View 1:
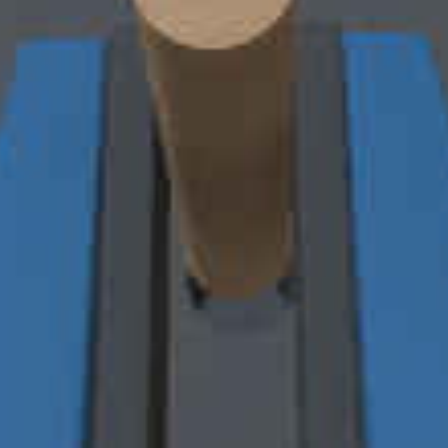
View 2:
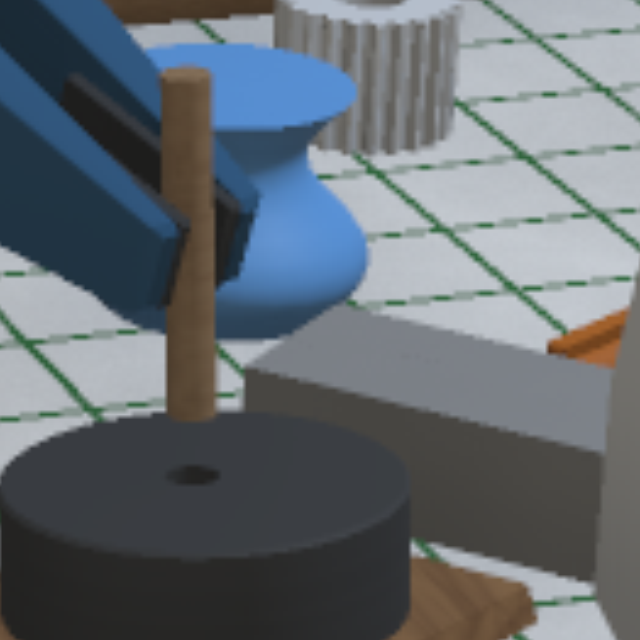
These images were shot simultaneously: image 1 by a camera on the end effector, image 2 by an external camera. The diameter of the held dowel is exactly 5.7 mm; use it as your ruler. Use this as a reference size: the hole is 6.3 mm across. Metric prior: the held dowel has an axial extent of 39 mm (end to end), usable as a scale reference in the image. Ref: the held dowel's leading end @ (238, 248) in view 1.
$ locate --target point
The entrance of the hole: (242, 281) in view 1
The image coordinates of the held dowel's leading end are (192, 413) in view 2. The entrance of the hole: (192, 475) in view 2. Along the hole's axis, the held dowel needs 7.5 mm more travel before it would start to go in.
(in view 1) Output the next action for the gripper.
It's lined up and straight, so push it straight in.
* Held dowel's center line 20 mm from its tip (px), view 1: (228, 138)
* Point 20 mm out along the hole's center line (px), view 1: (234, 184)
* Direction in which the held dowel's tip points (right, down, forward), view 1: [0.02, 0.26, 0.97]
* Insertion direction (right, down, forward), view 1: [0.01, 0.26, 0.97]
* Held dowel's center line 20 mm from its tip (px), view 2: (188, 243)
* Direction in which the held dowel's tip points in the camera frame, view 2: [0.02, 0.88, 0.47]
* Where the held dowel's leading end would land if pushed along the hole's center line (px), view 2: (193, 475)
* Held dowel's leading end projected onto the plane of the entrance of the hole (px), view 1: (240, 280)
